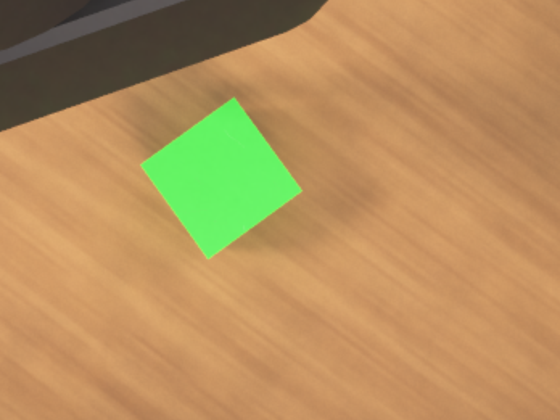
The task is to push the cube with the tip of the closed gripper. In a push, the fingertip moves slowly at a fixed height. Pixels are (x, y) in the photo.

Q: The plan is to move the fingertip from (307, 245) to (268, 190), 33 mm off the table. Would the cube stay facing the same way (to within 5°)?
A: No.
